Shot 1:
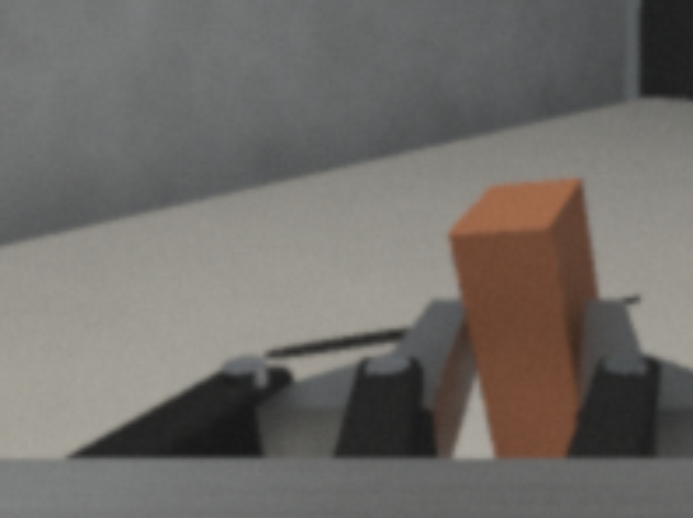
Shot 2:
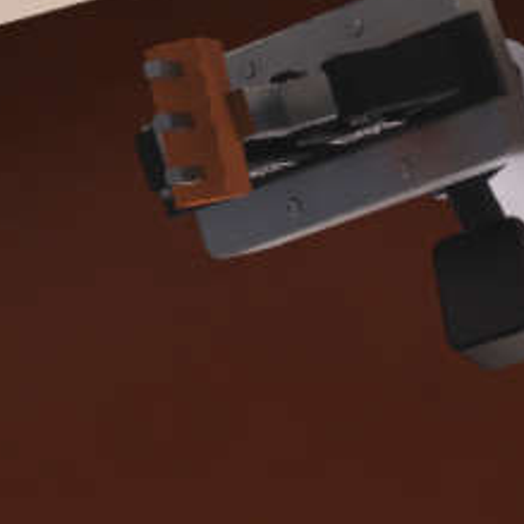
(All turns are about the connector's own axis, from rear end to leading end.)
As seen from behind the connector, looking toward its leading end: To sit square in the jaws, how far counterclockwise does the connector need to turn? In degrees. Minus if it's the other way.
-7

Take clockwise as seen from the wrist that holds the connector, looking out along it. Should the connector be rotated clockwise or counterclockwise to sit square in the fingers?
Clockwise
